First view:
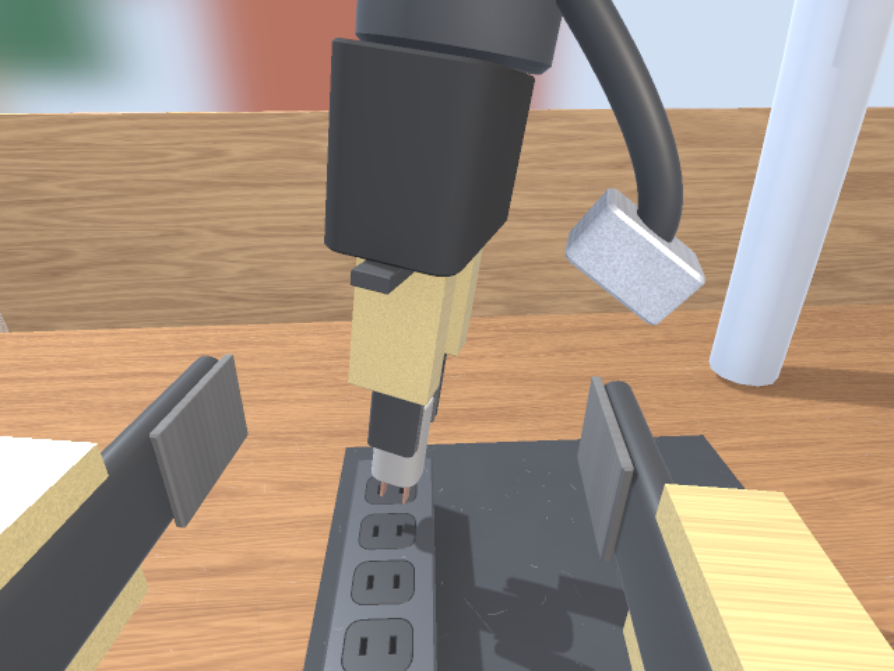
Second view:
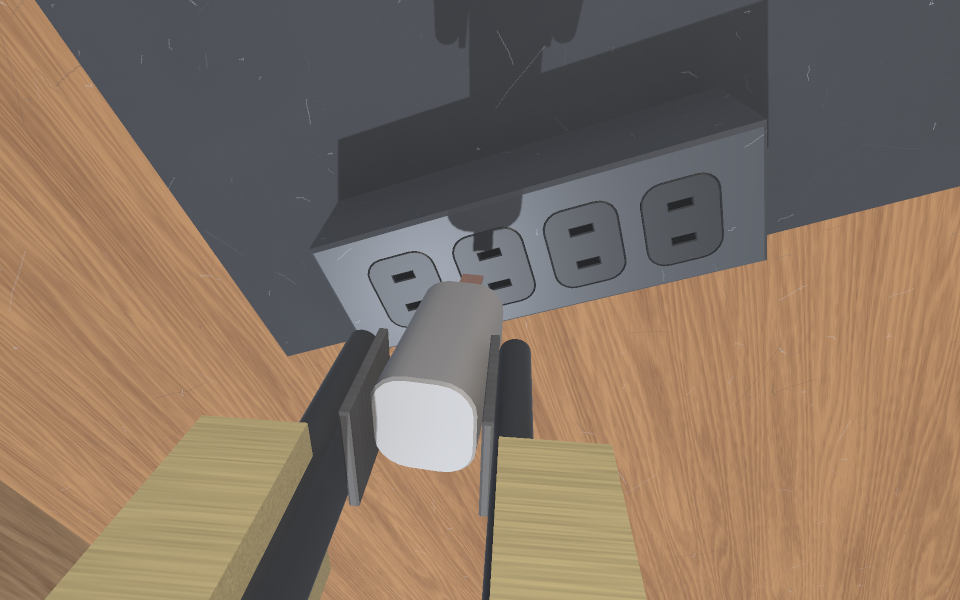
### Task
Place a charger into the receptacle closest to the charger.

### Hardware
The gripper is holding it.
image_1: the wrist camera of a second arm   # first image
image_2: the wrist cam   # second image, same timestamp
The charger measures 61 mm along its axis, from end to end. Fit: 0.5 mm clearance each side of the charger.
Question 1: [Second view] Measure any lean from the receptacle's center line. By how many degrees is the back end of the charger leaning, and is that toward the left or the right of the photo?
7.8°, toward the left.

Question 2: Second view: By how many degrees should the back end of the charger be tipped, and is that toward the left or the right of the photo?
7.8°, toward the right.

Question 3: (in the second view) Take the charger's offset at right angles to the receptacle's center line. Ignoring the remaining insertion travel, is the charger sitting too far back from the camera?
No.

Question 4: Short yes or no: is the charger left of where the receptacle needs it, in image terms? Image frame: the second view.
Yes

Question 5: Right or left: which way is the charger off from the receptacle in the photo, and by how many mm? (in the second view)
Left, 6.8 mm

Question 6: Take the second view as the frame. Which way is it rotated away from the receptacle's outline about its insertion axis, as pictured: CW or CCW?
CW

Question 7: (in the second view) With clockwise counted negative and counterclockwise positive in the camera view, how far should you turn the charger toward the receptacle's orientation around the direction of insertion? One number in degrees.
+18.7°

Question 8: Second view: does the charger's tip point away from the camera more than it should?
yes
